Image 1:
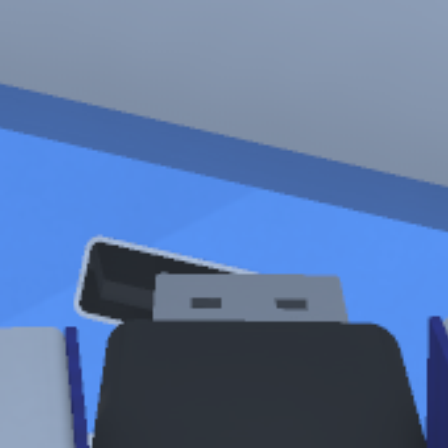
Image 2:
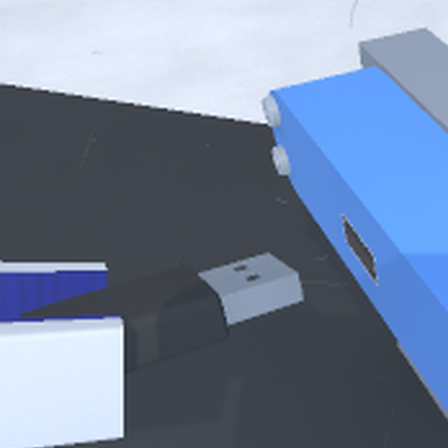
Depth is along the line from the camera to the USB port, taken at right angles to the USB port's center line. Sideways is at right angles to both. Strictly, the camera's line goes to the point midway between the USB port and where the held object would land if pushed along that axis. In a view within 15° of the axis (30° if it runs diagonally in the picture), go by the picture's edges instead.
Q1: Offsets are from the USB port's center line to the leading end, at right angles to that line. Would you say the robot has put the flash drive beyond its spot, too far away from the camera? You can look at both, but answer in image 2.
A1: Yes

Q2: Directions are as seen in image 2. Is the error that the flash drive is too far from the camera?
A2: Yes

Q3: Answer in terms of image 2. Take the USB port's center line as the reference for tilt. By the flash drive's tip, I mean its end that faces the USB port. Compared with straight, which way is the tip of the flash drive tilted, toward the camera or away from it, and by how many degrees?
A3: Away from the camera, 7.9°
